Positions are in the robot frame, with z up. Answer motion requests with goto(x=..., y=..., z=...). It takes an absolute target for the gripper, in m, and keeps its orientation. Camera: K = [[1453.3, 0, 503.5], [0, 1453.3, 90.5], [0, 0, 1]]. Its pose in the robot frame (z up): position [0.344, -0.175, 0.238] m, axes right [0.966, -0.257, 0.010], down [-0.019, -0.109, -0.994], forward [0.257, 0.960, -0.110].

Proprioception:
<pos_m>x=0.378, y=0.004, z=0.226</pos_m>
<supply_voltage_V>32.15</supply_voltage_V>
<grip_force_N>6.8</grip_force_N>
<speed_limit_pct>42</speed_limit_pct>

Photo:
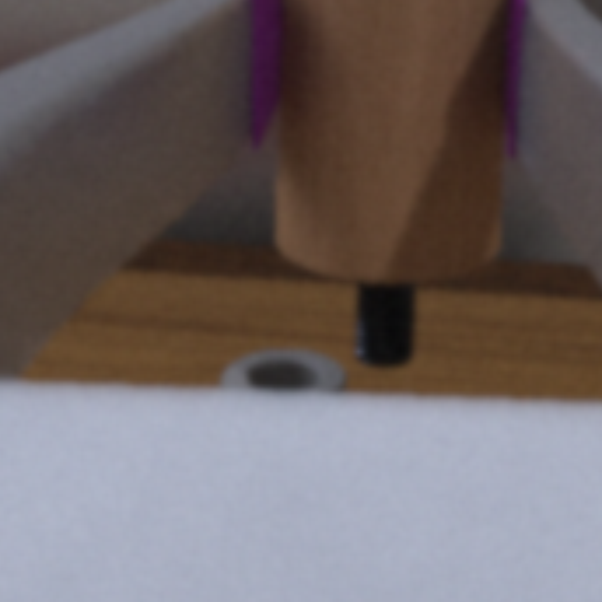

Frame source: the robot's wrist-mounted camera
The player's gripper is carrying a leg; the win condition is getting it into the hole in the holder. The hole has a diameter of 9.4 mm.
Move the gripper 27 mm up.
goto(x=0.378, y=0.004, z=0.253)

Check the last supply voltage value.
32.15 V
